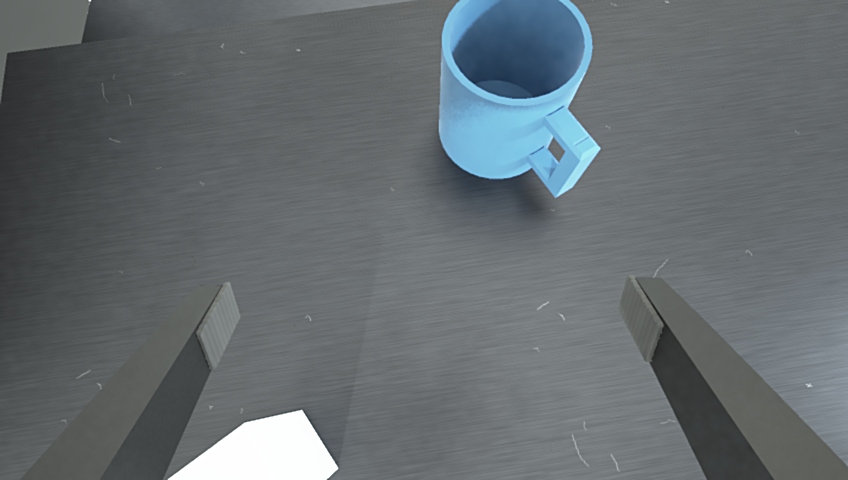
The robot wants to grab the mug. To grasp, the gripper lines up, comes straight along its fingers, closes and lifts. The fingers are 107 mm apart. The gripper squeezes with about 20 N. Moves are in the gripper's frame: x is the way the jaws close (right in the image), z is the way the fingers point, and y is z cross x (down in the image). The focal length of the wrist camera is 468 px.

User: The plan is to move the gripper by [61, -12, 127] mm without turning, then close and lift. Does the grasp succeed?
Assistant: Yes.

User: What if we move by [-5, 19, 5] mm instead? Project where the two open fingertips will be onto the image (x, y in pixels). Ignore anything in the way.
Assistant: [239, 337] and [586, 332]

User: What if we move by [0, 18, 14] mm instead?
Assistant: [263, 312] and [594, 306]

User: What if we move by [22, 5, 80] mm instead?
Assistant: [352, 184] and [603, 179]

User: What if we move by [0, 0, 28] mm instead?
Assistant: [265, 243] and [591, 237]

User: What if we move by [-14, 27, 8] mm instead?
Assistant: [221, 348] and [553, 342]

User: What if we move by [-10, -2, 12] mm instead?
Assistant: [215, 268] and [576, 261]

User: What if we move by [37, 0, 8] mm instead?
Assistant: [370, 278] and [738, 271]
